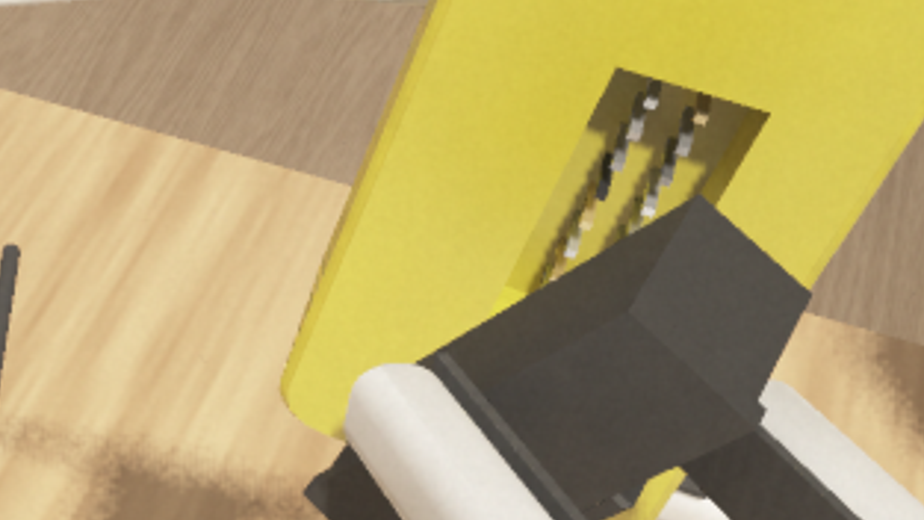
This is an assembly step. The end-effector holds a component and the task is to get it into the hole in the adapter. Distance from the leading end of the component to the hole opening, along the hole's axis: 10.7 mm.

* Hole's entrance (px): [613, 232]
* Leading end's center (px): [588, 334]
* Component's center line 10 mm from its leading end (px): [535, 418]
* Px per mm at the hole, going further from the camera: 10.7
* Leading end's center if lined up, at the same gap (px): [591, 336]
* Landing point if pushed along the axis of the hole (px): [610, 231]
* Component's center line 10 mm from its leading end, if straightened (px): [565, 441]
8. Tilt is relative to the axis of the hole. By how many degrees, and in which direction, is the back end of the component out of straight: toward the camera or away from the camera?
7°, toward the camera
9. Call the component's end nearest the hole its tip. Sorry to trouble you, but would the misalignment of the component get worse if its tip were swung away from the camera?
Yes
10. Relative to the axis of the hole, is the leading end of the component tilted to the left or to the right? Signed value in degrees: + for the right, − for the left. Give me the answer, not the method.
11
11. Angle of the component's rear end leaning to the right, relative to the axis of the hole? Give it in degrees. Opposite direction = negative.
-11
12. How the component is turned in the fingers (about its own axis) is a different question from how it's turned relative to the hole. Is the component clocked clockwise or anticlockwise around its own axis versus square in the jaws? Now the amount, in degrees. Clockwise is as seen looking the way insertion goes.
25° clockwise
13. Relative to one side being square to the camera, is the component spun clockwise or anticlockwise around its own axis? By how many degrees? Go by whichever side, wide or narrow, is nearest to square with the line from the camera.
22° clockwise
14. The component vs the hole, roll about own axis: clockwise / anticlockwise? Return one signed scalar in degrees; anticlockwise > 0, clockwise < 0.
-24
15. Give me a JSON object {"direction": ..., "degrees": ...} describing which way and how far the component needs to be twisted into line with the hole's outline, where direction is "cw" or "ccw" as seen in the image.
{"direction": "ccw", "degrees": 24}
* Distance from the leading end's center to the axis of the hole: 0.2 mm
